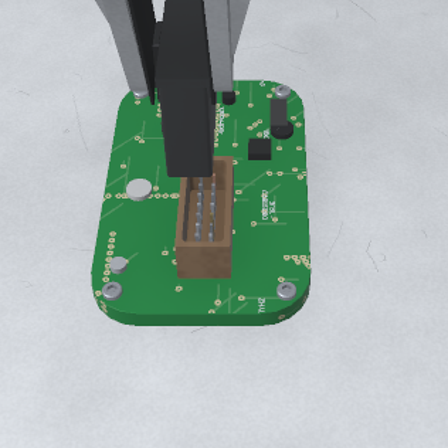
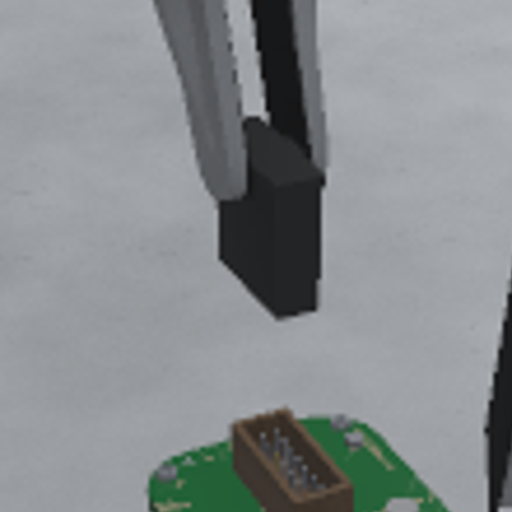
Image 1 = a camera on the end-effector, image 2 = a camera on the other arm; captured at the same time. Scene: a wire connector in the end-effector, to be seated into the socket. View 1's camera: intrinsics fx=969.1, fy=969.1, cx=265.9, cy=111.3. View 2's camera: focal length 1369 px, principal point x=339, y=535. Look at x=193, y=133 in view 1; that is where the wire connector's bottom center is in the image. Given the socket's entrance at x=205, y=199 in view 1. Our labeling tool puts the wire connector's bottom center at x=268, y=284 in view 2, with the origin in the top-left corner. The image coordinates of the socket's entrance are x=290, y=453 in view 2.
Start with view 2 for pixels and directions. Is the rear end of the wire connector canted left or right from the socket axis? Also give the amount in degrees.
0°
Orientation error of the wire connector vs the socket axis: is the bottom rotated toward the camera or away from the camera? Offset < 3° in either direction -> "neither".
neither
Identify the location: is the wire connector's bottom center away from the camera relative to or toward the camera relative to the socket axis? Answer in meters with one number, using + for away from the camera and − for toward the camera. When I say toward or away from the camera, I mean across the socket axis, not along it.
+0.0093
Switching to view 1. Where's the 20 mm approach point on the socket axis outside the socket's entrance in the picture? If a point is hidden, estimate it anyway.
x=201, y=134
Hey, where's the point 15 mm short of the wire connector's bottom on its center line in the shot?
x=189, y=75
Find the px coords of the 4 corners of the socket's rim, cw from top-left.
x=188, y=160, x=227, y=160, x=223, y=241, x=181, y=241
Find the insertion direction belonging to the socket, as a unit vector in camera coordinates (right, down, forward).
[0.00, 0.74, 0.67]
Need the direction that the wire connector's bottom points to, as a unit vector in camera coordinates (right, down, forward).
[0.00, 0.74, 0.67]
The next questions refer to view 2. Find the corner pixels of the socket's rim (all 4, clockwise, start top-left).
x=240, y=424, x=283, y=412, x=343, y=483, x=298, y=497
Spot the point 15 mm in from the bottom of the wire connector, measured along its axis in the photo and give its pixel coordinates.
x=267, y=205
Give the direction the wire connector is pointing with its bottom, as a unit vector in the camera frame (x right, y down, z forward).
[-0.02, 0.76, 0.64]
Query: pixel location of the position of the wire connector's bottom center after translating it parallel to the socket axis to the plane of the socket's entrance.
x=270, y=423
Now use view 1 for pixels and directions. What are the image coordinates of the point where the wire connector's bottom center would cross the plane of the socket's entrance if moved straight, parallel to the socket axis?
x=200, y=233
